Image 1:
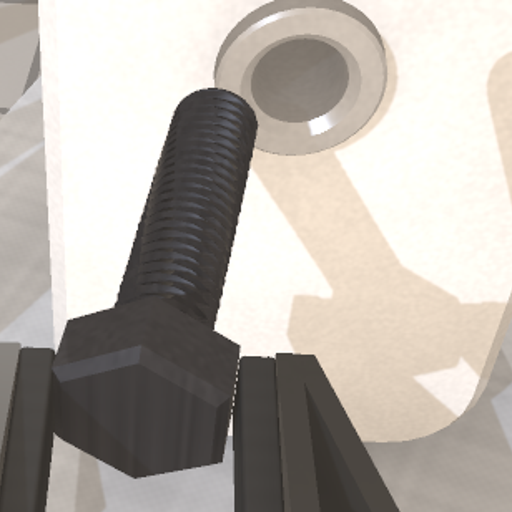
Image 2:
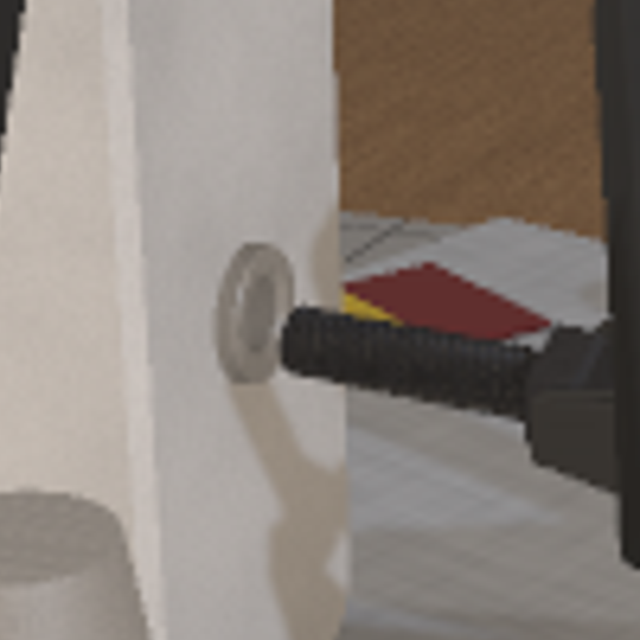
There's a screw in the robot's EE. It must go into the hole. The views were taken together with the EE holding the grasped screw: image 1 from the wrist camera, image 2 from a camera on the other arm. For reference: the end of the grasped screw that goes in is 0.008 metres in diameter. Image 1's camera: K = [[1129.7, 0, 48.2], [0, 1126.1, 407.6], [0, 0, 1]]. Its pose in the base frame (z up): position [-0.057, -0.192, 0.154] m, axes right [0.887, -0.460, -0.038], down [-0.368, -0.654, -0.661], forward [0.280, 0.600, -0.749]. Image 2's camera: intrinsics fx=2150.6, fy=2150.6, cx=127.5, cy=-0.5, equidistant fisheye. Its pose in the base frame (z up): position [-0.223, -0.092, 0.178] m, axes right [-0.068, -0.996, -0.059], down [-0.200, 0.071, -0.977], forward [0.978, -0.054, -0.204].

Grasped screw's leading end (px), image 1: [214, 123]
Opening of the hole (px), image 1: [300, 88]
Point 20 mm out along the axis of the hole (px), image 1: [313, 221]
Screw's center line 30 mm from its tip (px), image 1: [154, 355]
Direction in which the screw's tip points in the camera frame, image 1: [0.24, -0.73, 0.63]
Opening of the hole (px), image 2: [267, 315]
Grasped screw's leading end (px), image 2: [297, 339]
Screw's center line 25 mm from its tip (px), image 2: [500, 379]
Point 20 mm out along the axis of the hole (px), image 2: [431, 334]
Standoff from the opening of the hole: 0.0075 m
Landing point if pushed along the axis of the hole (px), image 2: [235, 331]
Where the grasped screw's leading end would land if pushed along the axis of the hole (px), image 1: [214, 77]
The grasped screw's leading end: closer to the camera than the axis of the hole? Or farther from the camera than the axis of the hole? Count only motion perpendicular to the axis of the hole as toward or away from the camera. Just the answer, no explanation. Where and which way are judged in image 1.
Closer
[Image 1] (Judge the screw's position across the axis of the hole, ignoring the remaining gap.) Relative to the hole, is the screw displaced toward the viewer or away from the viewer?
Toward the viewer
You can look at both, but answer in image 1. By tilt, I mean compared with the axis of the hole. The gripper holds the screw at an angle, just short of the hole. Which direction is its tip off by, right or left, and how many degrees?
Right, 9 degrees
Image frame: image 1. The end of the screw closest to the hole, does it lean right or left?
It leans right.
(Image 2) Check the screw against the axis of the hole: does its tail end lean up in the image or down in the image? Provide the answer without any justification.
Down
